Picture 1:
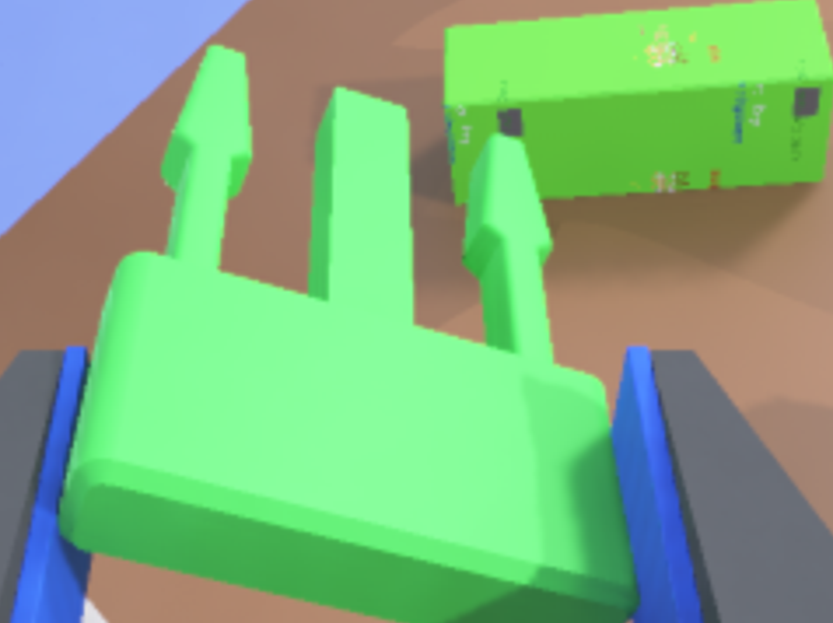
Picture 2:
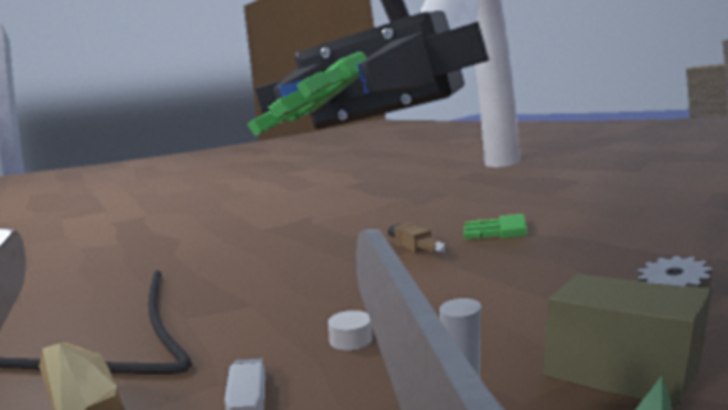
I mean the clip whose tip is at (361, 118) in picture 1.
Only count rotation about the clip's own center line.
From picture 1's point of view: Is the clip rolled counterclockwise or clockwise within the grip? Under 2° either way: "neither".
Clockwise
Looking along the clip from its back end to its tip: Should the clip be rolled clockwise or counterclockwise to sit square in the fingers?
Counterclockwise
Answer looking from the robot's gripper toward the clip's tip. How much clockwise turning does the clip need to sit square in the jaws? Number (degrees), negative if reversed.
-20
